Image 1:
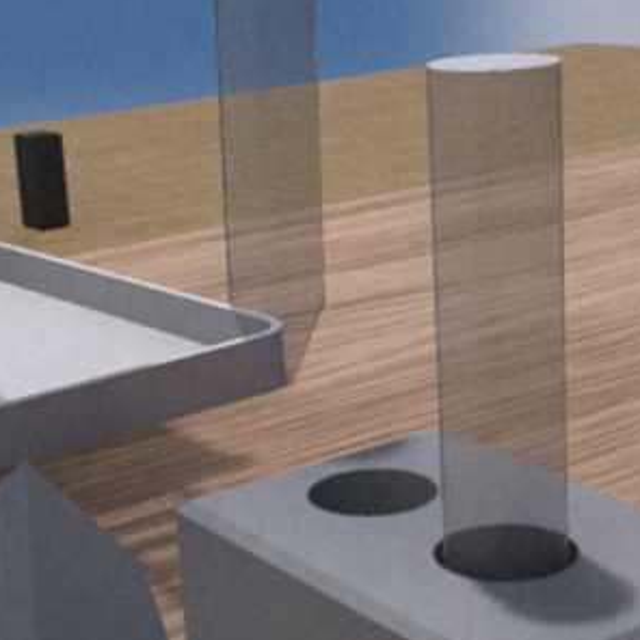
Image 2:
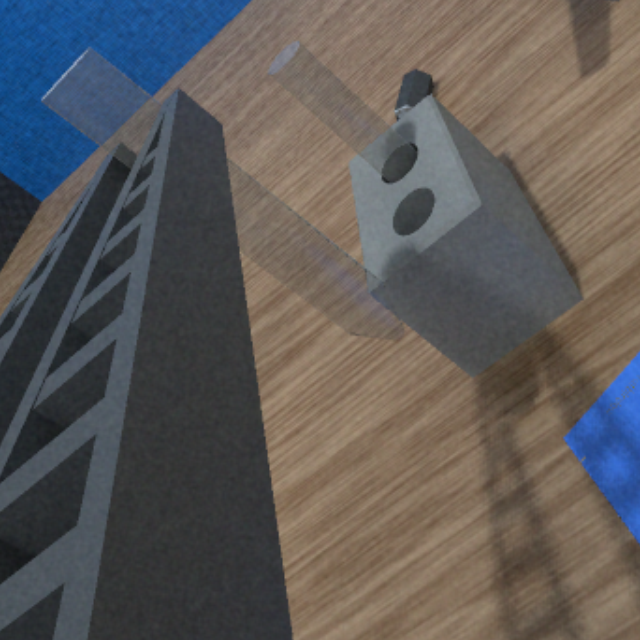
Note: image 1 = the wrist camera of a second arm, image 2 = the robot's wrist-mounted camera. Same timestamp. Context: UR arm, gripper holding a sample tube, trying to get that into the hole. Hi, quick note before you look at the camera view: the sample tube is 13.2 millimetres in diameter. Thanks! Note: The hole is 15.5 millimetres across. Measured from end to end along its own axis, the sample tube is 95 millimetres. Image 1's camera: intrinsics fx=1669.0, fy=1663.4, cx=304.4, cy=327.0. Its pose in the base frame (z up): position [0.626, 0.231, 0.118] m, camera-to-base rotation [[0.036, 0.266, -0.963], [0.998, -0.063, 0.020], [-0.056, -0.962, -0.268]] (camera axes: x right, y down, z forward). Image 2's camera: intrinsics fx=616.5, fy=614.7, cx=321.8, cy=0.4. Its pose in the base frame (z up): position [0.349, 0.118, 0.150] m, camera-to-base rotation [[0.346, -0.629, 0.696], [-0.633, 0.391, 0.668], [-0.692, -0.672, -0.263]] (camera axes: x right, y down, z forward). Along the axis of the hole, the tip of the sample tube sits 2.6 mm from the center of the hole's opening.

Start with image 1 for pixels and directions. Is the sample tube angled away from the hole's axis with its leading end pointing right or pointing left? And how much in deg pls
left, 1 degree

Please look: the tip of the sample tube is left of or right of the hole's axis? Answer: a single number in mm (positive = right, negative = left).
-11.0

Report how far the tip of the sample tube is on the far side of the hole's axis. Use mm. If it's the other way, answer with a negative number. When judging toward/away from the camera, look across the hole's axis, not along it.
35.8
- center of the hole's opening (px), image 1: [372, 491]
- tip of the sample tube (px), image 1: [280, 384]
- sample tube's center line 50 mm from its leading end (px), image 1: [265, 19]
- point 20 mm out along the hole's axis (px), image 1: [364, 328]
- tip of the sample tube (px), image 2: [399, 333]
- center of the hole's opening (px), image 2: [413, 210]
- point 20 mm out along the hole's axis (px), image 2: [365, 168]
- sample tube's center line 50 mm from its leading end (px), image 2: [238, 207]
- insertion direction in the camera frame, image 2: [0.69, 0.67, 0.26]
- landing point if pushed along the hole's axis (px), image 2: [406, 339]
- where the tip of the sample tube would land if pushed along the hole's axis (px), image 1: [281, 402]
